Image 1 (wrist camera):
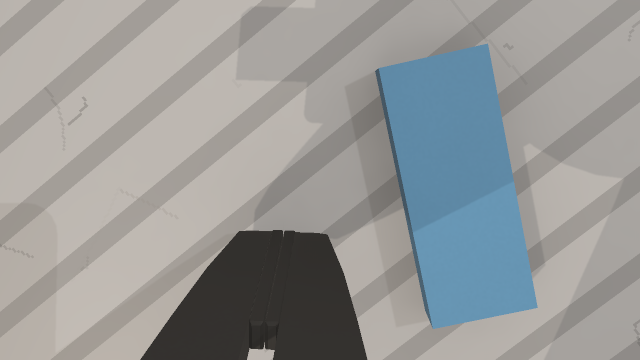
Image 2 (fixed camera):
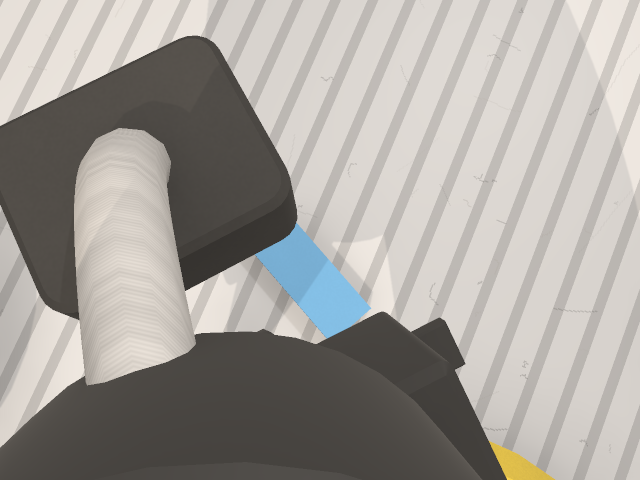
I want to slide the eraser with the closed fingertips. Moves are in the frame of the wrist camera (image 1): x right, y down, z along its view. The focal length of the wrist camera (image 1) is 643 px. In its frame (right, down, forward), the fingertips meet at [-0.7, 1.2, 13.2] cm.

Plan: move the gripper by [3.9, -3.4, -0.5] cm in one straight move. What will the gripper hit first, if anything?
The eraser

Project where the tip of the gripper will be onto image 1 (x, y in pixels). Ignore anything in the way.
[478, 70]

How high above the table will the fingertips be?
0.4 cm

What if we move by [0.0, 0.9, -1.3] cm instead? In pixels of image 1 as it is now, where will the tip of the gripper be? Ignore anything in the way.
[280, 293]
